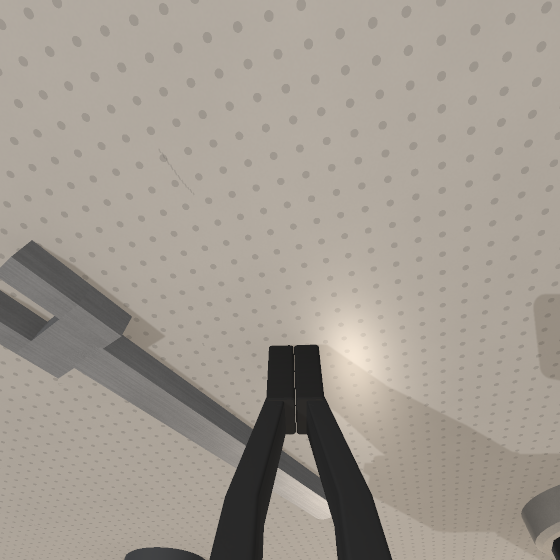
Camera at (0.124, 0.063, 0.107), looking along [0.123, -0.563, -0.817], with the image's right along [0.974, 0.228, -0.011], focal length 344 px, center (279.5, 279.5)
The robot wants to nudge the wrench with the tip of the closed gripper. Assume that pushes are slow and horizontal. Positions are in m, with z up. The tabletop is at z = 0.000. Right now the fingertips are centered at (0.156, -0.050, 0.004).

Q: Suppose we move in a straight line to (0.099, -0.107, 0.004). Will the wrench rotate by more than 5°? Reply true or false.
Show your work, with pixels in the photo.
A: The push goes from (294, 363) to (159, 417).
In the photo, it goes mostly left.
The center of mass is at (197, 417).
The push's line passes above the center of mass.
Pushing left, above the center of mass, turns it counterclockwise.
Answer: true

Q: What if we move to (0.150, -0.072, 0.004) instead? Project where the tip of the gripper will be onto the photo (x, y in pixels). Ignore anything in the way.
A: (269, 391)
